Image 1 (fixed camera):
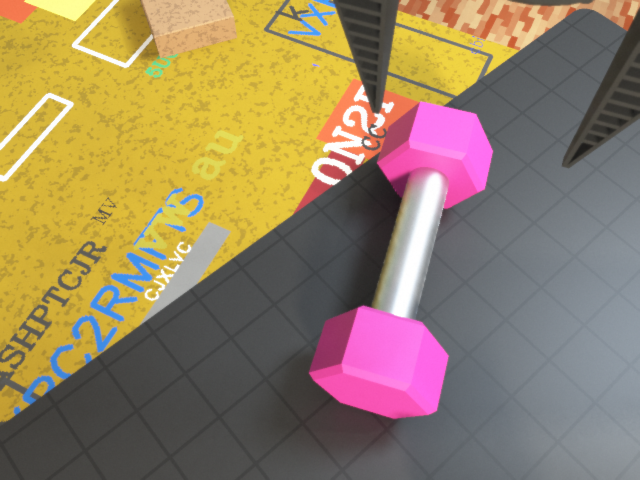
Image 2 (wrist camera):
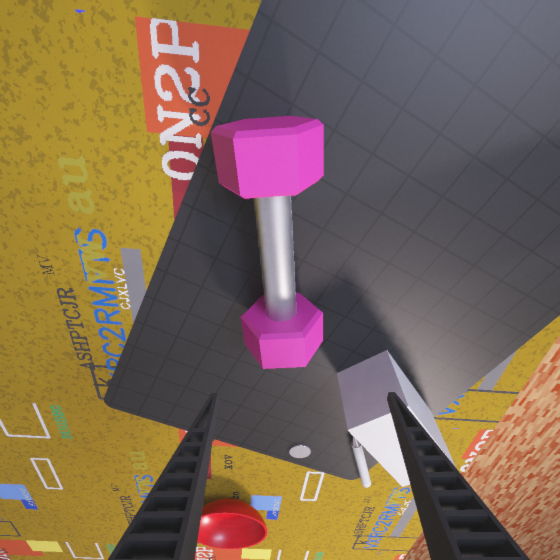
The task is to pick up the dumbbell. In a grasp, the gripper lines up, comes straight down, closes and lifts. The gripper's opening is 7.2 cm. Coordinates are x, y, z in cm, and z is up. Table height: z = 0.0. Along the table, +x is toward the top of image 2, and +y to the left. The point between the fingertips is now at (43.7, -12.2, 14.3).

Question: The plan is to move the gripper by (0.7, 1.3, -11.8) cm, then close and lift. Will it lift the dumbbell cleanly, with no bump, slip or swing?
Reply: Yes
